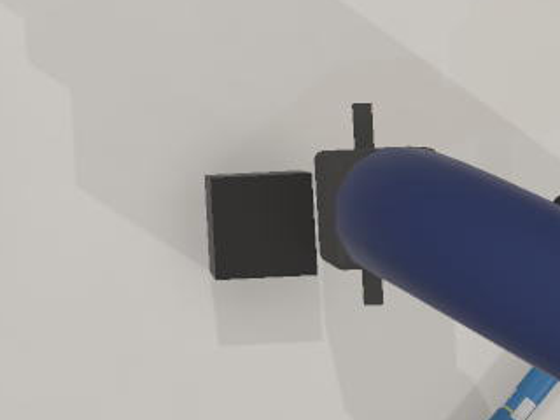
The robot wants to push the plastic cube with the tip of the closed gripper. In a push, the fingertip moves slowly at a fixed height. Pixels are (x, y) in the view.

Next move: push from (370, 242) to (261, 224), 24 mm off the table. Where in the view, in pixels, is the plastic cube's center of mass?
(259, 223)

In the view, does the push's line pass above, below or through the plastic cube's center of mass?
Through it

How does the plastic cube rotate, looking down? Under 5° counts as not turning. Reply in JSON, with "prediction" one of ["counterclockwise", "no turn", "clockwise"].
{"prediction": "no turn"}
